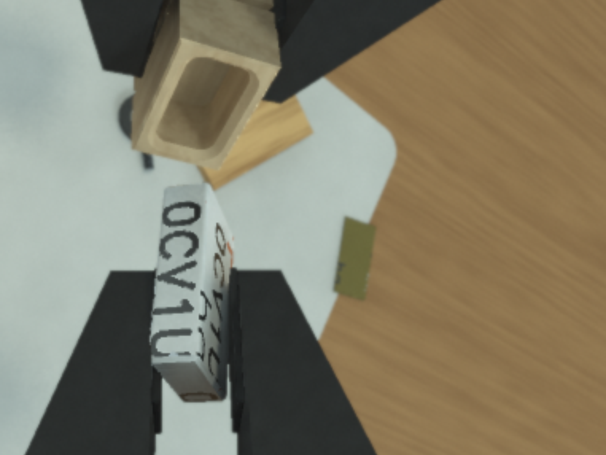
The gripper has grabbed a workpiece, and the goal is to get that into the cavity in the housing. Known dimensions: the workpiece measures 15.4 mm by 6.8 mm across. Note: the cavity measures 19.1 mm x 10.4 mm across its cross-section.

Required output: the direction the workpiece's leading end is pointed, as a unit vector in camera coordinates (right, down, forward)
[0.06, -0.88, 0.46]

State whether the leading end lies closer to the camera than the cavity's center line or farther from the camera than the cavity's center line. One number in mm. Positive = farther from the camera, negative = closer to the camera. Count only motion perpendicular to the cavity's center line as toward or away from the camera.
1.3

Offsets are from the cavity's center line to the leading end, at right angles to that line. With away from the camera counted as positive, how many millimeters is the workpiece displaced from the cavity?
1.3 mm

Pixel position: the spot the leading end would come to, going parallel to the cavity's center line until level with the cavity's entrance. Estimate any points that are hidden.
[198, 118]

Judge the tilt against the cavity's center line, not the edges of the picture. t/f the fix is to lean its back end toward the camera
true

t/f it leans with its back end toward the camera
false

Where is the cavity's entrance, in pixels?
[201, 112]

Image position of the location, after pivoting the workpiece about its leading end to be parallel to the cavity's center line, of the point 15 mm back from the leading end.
[202, 298]

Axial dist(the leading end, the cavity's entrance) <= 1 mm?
no

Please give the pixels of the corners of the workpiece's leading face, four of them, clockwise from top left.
[168, 186], [206, 182], [230, 236], [195, 239]

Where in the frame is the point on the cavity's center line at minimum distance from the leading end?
[204, 207]

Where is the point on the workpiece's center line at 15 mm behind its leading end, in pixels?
[194, 302]

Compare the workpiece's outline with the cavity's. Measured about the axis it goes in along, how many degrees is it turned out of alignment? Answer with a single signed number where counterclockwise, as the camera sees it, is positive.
+36 degrees

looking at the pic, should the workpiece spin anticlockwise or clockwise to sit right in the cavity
clockwise

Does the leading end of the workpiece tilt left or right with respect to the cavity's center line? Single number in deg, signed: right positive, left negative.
4

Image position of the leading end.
[200, 212]

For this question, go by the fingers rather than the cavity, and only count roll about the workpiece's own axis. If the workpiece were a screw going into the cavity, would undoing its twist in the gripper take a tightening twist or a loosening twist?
It would take a tightening twist of 17 degrees.

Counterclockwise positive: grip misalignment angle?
+17°
